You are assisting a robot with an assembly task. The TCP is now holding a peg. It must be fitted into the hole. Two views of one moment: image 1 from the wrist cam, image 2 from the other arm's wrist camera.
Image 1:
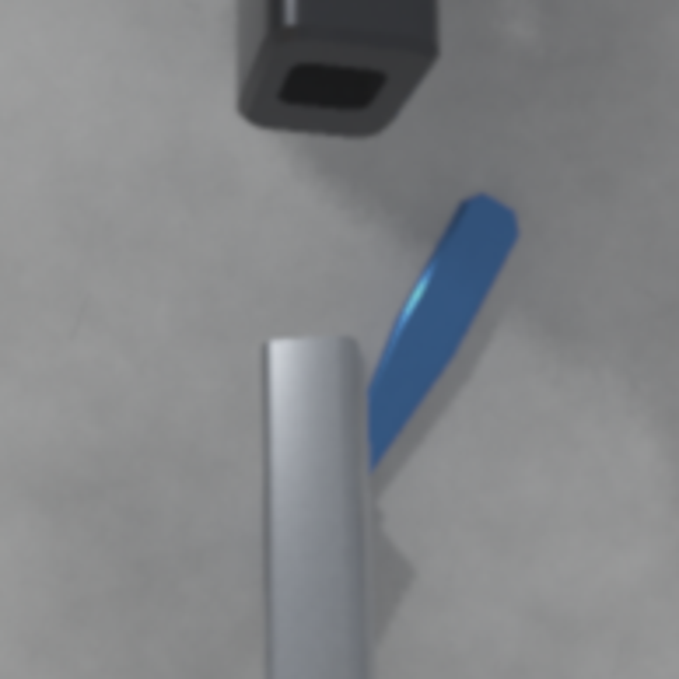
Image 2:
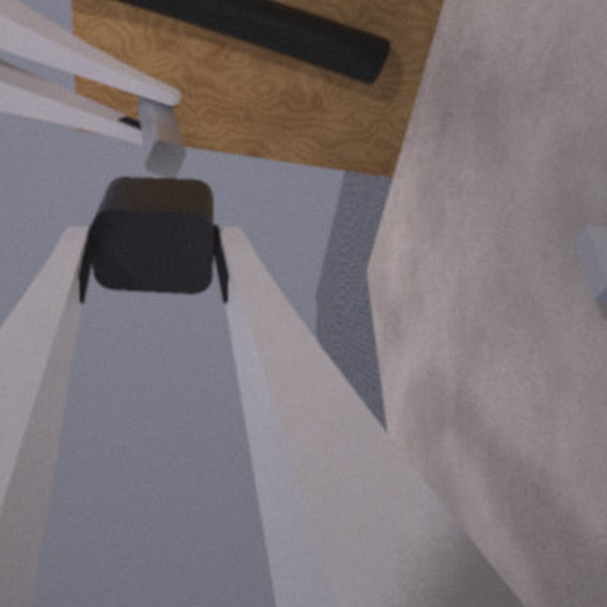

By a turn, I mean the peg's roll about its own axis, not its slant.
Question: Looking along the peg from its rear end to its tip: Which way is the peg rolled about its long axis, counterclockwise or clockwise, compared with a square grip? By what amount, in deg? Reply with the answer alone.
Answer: 9° counterclockwise
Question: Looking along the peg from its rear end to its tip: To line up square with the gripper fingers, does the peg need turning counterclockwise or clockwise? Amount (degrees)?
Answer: 9° clockwise
